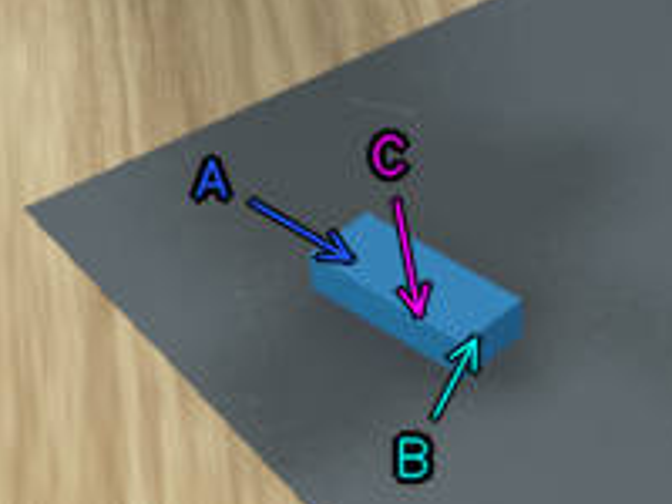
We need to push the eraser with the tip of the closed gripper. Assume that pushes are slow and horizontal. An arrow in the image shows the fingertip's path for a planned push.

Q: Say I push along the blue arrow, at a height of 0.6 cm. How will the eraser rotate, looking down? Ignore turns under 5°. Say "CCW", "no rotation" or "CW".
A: no rotation
